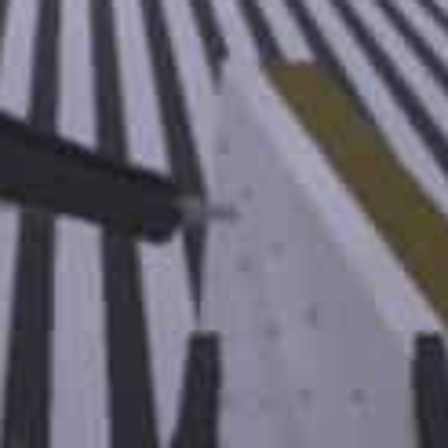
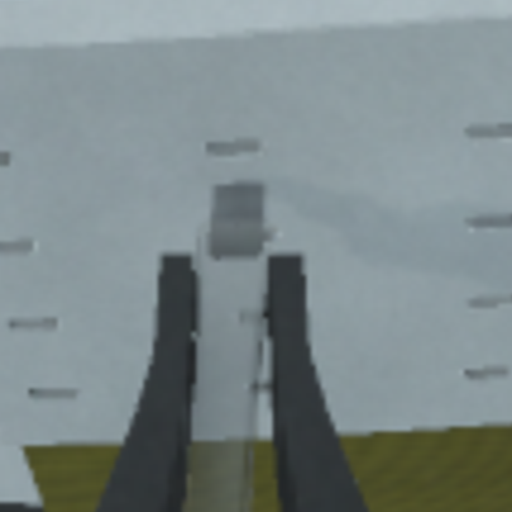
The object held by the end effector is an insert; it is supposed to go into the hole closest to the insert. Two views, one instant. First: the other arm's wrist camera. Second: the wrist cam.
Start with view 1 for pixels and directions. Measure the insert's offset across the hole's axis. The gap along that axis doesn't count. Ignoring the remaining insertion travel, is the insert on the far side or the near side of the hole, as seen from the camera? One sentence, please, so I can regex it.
It is on the far side.
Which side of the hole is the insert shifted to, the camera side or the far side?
The far side, 1.4 mm.
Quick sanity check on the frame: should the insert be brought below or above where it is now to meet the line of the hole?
Above
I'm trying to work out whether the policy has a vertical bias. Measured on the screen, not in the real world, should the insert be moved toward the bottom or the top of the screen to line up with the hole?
Top
